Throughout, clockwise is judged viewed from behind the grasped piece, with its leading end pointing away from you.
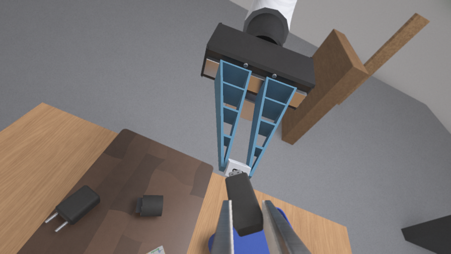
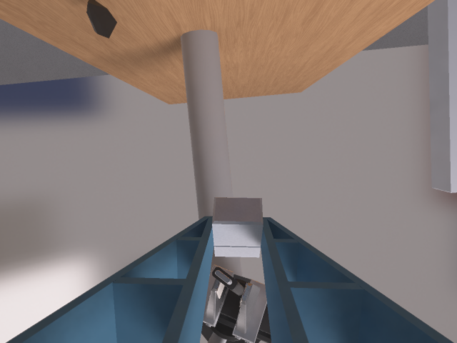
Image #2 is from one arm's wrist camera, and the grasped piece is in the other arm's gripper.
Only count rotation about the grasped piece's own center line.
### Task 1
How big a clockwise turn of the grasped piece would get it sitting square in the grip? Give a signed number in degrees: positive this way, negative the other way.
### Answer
15.3

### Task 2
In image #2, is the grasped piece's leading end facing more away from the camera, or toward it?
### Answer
Toward
